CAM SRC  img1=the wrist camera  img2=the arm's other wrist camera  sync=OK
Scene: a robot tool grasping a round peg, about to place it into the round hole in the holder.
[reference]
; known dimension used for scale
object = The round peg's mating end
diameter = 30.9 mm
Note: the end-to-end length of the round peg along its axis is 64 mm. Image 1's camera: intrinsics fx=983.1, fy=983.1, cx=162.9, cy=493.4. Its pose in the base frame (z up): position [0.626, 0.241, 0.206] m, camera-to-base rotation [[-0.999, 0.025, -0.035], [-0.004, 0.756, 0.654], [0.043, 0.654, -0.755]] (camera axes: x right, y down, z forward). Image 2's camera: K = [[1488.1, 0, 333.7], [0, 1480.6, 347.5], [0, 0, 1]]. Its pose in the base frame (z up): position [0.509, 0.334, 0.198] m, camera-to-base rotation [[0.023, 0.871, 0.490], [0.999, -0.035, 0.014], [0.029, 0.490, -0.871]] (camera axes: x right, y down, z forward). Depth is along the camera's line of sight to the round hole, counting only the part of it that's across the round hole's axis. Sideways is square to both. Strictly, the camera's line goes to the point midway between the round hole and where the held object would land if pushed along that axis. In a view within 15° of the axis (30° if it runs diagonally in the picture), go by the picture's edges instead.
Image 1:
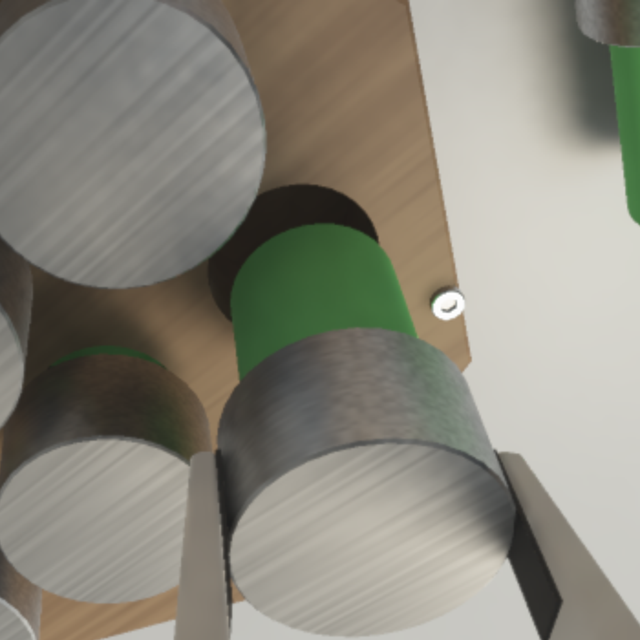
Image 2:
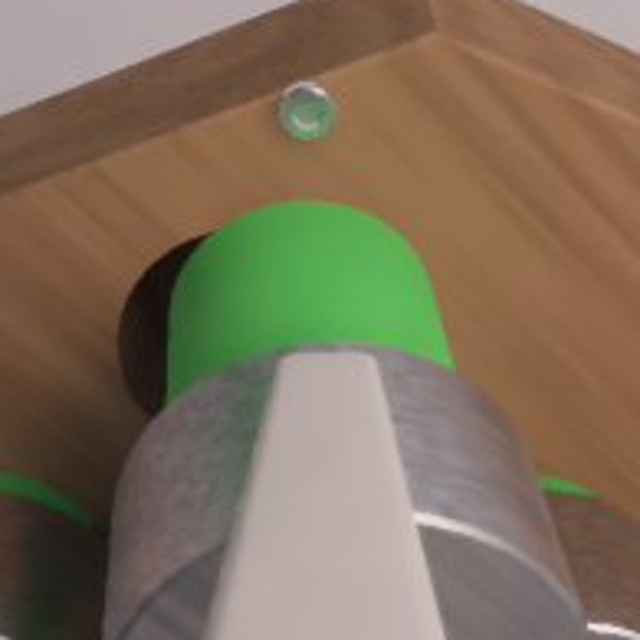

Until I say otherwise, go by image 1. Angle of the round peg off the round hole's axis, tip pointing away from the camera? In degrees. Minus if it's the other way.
-2
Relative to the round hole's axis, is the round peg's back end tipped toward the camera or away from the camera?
Away
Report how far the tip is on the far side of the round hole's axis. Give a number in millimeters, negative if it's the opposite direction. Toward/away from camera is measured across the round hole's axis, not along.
+7
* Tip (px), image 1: (313, 299)
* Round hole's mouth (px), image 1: (293, 267)
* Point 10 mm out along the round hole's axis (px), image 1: (301, 294)
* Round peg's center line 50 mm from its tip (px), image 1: (354, 482)
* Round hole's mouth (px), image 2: (251, 348)
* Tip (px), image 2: (302, 320)
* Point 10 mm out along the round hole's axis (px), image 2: (249, 391)
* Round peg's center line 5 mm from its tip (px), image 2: (305, 342)
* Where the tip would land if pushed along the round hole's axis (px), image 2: (302, 316)
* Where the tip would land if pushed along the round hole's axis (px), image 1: (312, 296)
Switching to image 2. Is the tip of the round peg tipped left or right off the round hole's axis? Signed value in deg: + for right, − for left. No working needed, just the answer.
-3
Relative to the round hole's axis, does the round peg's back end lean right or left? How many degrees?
Right, 3°
